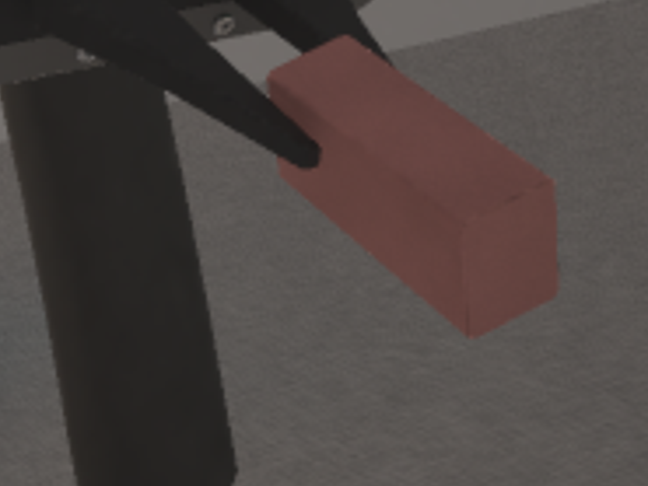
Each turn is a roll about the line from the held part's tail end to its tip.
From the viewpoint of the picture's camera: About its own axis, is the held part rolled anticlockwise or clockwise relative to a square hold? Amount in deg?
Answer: 14° anticlockwise

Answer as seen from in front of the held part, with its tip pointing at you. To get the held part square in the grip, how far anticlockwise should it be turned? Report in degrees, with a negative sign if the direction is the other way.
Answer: -14

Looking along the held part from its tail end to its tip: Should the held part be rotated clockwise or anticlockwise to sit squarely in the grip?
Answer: anticlockwise
